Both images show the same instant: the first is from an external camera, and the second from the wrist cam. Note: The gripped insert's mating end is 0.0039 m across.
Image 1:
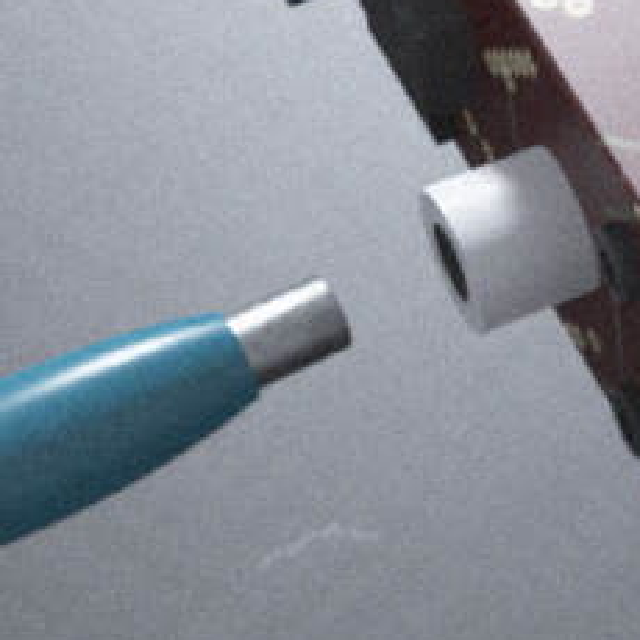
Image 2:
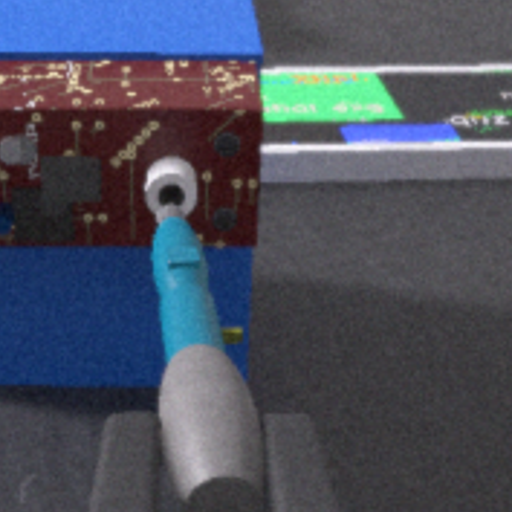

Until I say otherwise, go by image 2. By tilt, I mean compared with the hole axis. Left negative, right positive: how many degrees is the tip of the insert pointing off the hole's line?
-5°
